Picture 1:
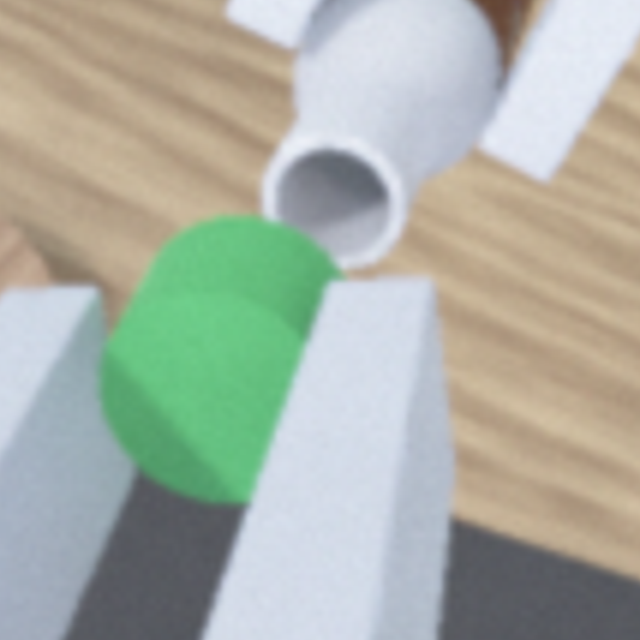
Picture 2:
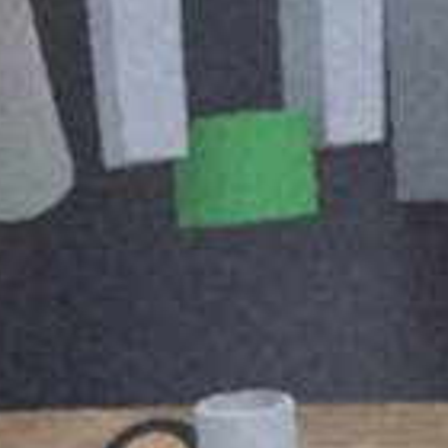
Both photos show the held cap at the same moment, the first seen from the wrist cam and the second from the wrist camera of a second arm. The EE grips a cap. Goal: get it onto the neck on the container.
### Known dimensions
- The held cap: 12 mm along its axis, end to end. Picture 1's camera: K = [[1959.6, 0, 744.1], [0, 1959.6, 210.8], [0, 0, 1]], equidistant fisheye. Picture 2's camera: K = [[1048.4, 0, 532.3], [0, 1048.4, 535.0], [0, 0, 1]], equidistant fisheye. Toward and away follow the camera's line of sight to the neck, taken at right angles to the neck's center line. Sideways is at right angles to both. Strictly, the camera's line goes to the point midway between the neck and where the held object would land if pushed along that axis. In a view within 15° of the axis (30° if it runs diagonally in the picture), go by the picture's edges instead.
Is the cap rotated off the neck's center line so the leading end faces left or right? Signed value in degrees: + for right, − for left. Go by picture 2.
2
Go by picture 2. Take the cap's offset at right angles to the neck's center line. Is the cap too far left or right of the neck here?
right
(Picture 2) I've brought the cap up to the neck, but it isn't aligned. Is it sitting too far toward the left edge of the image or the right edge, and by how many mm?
The right edge, 1.6 mm
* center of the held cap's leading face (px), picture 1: (250, 315)
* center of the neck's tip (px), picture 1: (332, 203)
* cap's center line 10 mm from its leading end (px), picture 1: (219, 387)
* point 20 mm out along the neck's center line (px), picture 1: (275, 317)
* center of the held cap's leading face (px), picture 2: (247, 220)
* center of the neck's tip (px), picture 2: (244, 402)
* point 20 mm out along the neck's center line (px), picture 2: (234, 232)
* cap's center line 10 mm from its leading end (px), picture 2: (241, 133)
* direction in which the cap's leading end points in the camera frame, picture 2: [0.04, 0.94, 0.34]
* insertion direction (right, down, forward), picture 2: [0.00, 0.94, 0.34]
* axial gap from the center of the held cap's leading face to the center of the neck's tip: 21.2 mm
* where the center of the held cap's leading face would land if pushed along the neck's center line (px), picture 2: (257, 401)
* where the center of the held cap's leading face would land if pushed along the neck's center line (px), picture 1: (313, 195)
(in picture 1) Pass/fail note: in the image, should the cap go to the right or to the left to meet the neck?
To the right
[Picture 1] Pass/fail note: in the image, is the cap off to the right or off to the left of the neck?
Off to the left
